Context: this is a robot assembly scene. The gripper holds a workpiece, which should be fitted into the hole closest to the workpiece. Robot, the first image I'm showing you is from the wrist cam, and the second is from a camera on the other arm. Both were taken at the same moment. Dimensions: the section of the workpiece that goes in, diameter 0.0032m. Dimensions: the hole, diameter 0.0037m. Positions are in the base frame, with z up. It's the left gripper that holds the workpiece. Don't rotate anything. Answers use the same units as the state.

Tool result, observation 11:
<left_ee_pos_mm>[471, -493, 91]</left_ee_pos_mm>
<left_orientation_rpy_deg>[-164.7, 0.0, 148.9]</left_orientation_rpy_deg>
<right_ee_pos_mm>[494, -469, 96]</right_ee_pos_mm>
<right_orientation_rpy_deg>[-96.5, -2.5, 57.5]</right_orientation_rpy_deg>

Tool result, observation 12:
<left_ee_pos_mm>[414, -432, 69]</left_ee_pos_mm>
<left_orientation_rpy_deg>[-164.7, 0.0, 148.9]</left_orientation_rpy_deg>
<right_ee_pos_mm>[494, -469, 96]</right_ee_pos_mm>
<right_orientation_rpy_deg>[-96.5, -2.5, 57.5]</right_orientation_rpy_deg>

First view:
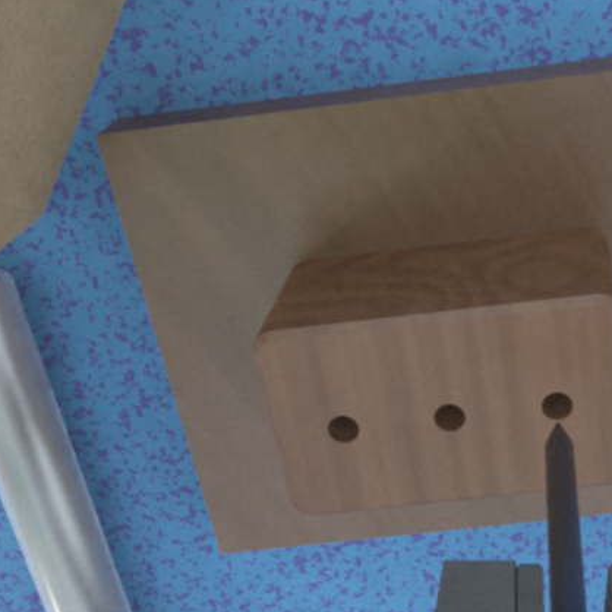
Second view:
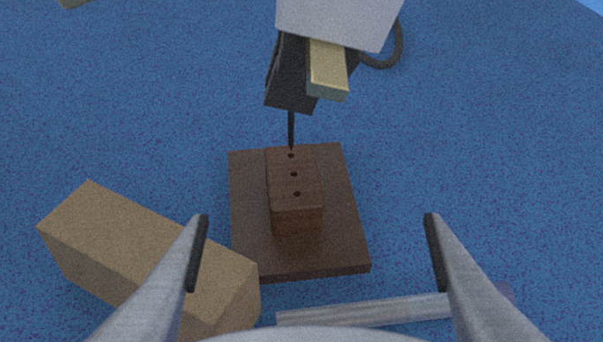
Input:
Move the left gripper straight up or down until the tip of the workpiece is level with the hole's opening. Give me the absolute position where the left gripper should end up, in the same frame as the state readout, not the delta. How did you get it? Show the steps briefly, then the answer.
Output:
Now at [414, -432, 69]
Move by [0, 0, -4]
x: 414 + 0 = 414
y: -432 + 0 = -432
z: 69 - 4 = 65
Answer: [414, -432, 65]
